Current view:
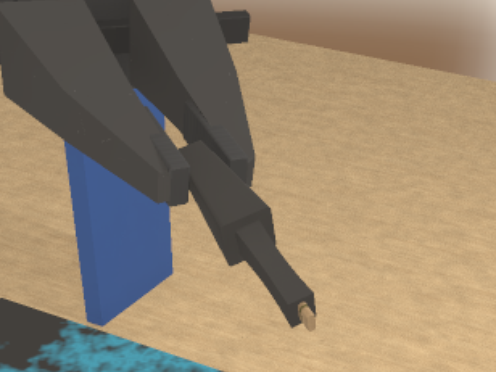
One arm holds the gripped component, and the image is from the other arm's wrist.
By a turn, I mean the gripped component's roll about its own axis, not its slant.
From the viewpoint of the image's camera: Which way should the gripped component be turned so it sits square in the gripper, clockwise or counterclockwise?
clockwise
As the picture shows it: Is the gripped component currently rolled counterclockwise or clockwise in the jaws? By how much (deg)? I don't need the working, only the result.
counterclockwise, 15.4 degrees
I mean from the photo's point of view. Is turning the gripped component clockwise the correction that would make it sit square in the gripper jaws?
yes
